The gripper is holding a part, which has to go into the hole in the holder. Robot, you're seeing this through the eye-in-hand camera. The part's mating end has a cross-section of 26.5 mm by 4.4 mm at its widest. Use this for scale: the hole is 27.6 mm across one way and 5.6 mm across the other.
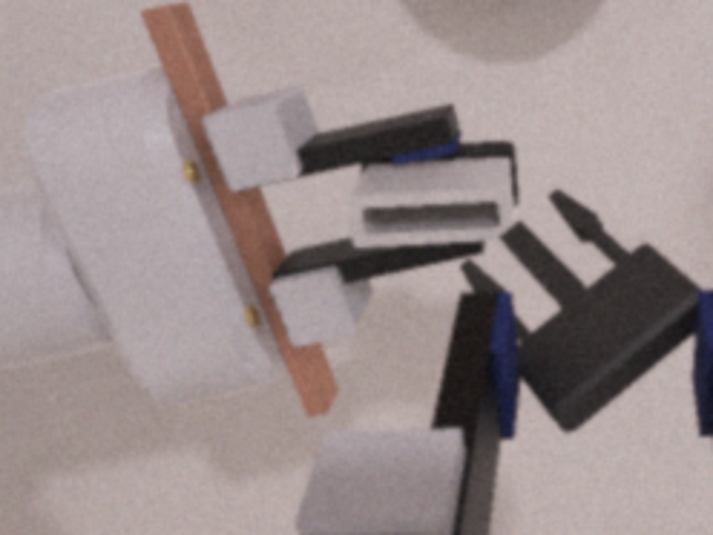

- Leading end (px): (514, 234)
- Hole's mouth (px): (431, 217)
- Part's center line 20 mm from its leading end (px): (562, 286)
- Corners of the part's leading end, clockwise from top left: (458, 266), (557, 187), (568, 203), (470, 281)
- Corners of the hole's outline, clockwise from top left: (360, 208), (498, 200), (500, 227), (364, 234)
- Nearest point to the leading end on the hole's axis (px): (424, 242)
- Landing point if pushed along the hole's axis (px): (513, 211)

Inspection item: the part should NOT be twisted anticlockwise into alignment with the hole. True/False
True

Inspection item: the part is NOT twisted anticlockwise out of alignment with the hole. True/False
False

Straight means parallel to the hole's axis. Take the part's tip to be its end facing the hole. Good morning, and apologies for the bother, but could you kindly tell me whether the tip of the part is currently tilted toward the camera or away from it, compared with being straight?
Toward

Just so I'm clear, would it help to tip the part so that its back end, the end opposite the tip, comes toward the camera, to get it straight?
Yes

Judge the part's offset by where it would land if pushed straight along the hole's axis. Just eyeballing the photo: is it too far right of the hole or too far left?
It's too far right.

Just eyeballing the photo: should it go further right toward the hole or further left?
It should go further left.

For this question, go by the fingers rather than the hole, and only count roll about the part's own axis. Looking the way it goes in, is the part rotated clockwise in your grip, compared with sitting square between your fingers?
No

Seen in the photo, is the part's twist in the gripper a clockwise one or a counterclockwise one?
It's a counterclockwise twist.

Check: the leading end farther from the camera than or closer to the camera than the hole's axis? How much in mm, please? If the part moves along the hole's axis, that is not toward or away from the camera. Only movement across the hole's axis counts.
4.0 mm closer
